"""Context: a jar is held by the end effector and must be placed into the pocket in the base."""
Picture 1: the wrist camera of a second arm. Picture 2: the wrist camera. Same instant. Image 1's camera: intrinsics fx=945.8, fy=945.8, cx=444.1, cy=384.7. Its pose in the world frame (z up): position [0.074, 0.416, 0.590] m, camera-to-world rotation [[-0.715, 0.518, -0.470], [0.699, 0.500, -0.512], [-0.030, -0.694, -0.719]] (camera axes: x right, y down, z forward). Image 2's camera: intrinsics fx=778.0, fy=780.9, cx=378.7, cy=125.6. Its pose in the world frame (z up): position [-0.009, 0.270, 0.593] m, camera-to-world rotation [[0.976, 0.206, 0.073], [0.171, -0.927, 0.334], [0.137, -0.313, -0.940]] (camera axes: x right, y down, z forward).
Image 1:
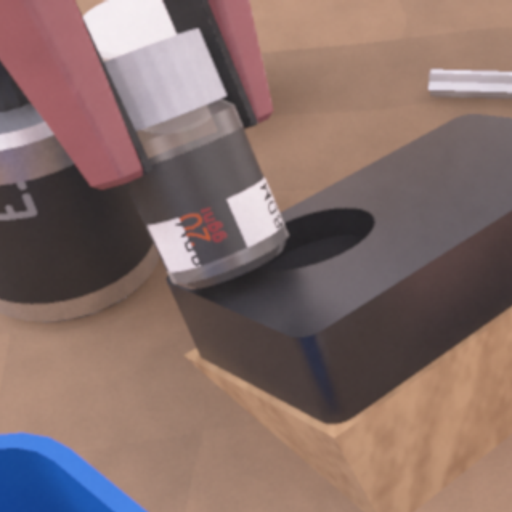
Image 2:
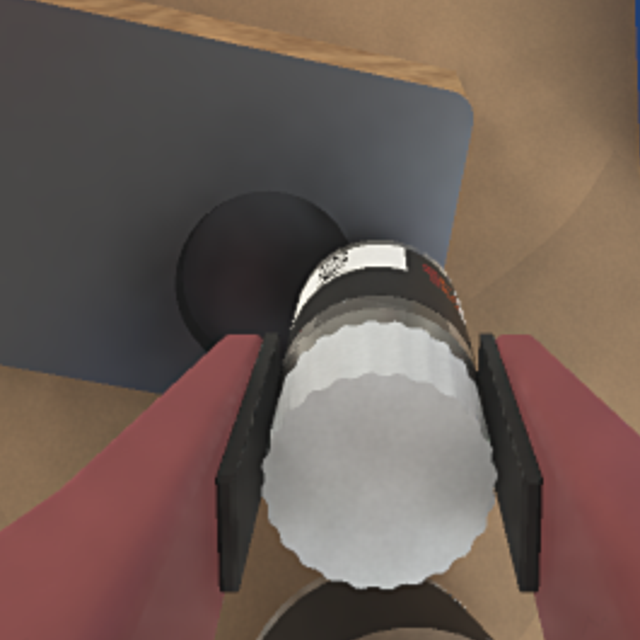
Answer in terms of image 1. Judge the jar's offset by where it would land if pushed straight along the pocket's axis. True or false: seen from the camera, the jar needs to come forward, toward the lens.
False
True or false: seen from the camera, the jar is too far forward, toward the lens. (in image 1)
True
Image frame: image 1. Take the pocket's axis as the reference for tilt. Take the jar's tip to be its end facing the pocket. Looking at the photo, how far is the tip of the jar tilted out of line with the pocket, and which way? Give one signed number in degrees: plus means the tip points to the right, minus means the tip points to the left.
3°
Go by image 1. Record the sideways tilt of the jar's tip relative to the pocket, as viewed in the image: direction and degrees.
Right, 3°
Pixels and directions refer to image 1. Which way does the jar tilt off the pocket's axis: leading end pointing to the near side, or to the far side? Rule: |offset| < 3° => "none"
Near side
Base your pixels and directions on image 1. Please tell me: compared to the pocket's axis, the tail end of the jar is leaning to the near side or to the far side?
Far side
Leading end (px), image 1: x=234, y=266
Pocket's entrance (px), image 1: x=311, y=237
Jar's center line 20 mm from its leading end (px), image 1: x=190, y=167
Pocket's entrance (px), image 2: x=266, y=281
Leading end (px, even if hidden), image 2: x=379, y=312
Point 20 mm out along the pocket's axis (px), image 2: x=256, y=308
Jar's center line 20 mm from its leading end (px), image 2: x=379, y=376
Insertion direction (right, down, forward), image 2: [-0.08, 0.03, 1.00]
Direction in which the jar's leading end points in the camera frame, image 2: [0.00, -0.15, 0.99]
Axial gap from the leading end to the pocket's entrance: 2.1 mm
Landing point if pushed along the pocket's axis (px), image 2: x=378, y=309
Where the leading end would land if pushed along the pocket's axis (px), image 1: x=238, y=276
